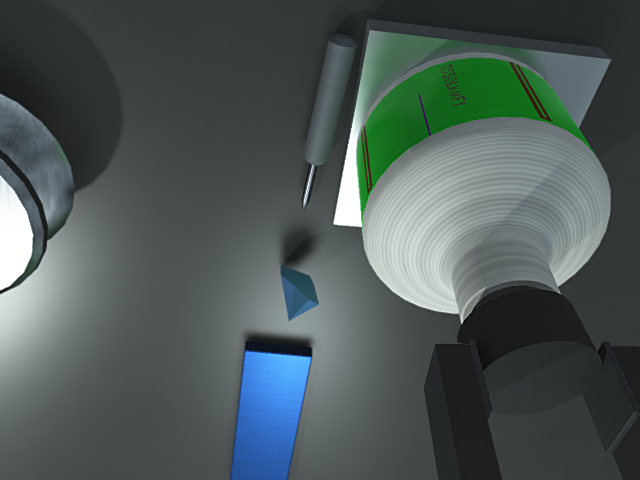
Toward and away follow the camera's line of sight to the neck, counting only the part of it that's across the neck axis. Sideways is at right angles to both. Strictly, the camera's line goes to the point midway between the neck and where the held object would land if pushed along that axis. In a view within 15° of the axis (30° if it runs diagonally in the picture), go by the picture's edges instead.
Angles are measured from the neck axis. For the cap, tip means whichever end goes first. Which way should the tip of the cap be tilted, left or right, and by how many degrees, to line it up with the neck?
Right, 4 degrees
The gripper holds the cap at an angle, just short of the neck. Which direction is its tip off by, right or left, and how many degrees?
Left, 4 degrees
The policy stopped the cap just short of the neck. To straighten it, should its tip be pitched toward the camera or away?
Its tip should be pitched away from the camera.
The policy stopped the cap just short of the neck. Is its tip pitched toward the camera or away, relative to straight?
Its tip is pitched toward the camera.
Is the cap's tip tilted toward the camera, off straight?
Yes.
